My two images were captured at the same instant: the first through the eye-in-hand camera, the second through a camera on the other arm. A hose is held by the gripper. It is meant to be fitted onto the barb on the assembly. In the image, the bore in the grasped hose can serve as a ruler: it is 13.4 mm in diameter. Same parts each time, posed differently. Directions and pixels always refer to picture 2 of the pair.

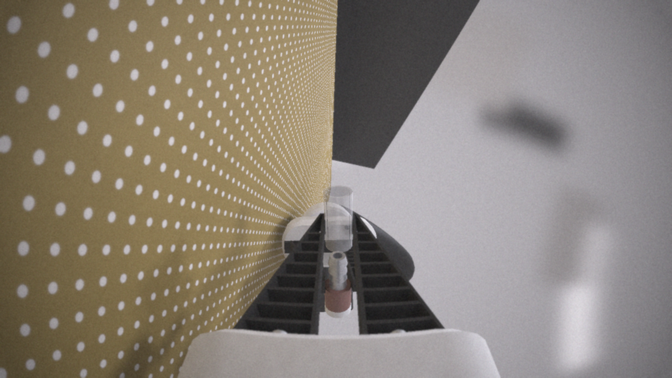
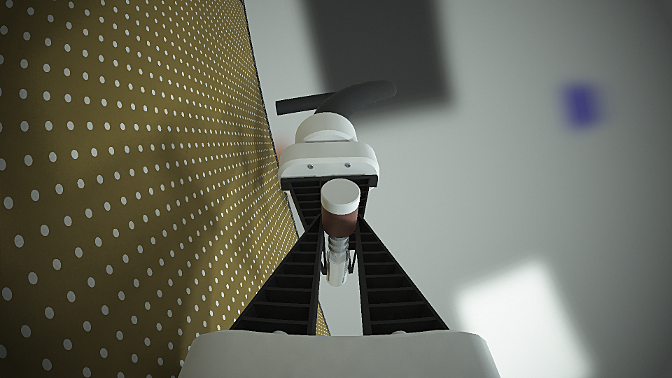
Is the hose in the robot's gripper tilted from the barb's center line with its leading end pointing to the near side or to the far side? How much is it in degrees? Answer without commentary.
0°

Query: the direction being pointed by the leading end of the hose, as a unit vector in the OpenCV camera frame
[0.05, -0.71, -0.70]

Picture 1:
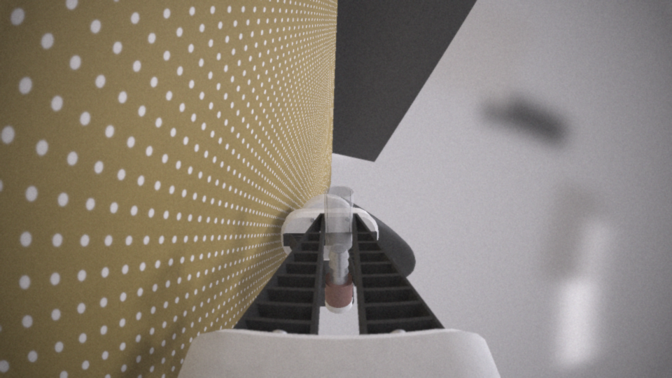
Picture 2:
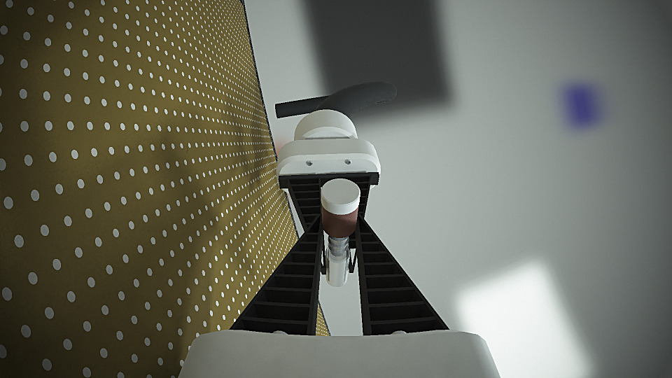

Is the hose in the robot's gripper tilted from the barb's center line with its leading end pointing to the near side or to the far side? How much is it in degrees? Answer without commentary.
0°

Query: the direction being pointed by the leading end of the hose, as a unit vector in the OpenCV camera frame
[0.03, -0.72, -0.69]

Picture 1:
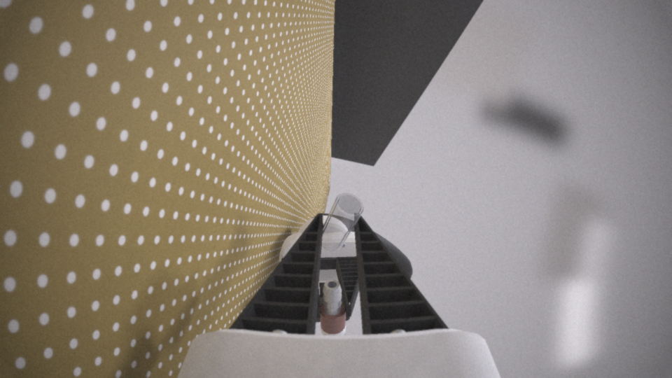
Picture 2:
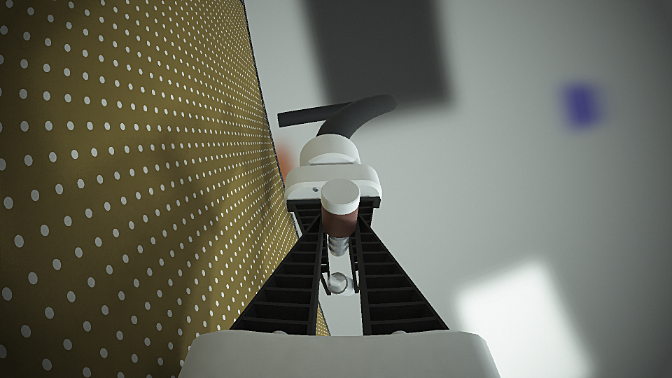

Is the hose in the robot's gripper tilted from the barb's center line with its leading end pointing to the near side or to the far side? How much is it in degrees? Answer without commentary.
22° to the near side

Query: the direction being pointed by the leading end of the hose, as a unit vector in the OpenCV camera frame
[-0.25, -0.41, -0.88]
